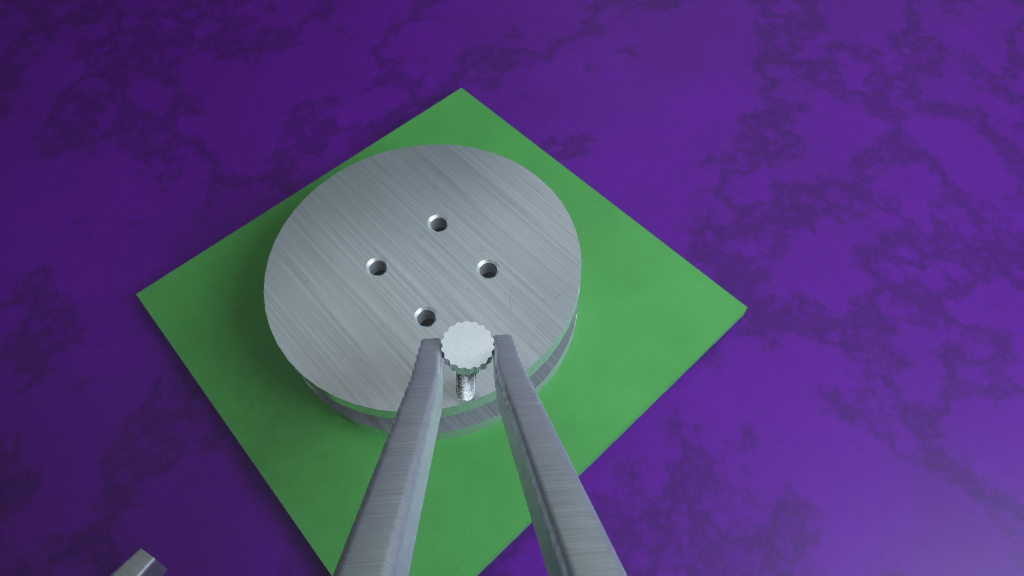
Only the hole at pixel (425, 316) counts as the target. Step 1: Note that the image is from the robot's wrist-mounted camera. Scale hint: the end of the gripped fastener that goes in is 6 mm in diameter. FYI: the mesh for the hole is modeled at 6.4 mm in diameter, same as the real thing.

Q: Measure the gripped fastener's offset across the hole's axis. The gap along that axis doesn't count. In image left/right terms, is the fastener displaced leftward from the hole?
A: No
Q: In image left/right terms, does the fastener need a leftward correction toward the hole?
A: Yes
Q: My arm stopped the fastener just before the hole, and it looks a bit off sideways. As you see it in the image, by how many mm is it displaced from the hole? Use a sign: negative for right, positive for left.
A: -5 mm
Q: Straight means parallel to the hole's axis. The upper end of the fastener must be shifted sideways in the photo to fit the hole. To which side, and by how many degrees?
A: Left, 7°
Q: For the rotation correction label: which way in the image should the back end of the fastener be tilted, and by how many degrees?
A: Left, 7°
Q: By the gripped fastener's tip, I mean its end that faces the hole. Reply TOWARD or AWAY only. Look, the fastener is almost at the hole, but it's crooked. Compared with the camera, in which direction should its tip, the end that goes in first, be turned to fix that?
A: TOWARD
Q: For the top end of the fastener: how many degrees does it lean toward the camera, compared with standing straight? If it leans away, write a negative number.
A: +2°
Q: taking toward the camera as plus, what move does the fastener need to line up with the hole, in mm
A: -31 mm
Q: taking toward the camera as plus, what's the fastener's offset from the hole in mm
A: +31 mm
